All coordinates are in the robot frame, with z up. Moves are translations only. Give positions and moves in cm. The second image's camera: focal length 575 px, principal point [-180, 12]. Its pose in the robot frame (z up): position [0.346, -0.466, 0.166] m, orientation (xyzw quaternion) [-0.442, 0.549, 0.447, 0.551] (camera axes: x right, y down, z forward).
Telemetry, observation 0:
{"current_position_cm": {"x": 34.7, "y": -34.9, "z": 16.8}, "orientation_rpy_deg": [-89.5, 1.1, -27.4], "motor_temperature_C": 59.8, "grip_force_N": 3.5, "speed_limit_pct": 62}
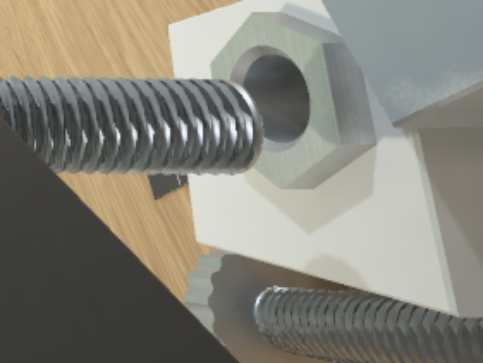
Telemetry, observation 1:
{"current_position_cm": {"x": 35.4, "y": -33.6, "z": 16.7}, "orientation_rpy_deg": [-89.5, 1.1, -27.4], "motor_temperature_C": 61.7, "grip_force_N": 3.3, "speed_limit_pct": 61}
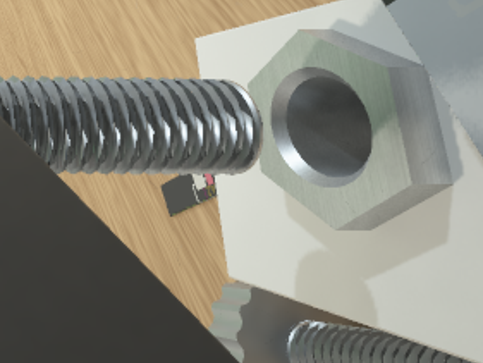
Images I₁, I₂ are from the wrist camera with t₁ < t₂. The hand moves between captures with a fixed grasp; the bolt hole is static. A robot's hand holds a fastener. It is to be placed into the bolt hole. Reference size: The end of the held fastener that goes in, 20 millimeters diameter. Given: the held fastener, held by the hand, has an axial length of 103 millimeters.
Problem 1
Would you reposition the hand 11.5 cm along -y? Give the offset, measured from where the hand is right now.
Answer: {"x": 0.0, "y": -11.5, "z": 0.0}
